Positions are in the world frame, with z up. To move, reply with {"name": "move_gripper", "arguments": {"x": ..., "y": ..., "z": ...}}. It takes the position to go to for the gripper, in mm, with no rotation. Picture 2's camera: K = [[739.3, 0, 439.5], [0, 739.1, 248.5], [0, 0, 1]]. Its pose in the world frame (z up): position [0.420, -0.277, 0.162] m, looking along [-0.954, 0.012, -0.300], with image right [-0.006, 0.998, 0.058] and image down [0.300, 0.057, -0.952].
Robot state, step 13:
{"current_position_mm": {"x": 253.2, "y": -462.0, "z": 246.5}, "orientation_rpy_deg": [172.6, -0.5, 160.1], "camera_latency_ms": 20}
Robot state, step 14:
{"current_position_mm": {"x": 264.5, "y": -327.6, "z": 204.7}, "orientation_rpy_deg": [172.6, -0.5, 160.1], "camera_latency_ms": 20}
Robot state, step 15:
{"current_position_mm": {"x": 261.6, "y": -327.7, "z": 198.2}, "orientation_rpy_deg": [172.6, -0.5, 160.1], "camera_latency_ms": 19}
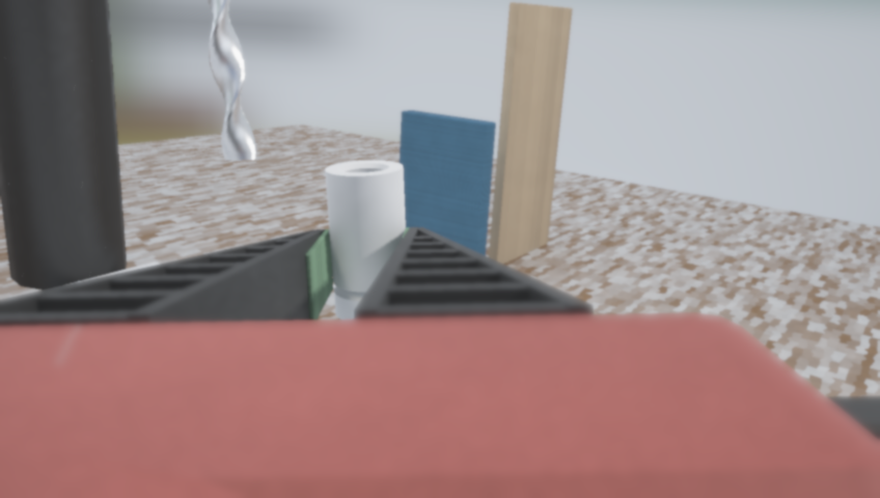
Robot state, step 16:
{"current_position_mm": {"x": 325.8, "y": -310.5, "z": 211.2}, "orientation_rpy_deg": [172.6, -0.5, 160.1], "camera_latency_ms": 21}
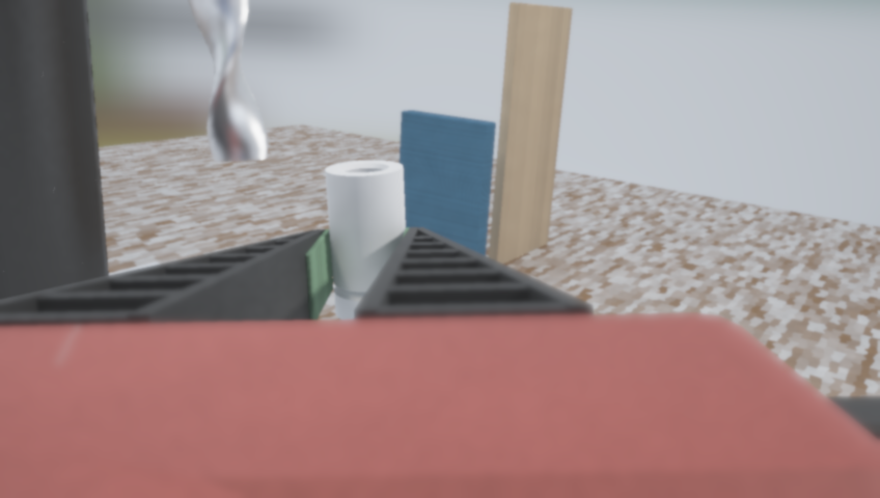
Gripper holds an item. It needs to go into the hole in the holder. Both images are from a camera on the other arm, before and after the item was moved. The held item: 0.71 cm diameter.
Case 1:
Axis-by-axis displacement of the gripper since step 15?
{"x": 64.2, "y": 17.2, "z": 13.0}
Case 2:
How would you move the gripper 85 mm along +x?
{"name": "move_gripper", "arguments": {"x": 410.8, "y": -310.5, "z": 211.2}}
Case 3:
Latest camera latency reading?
21 ms
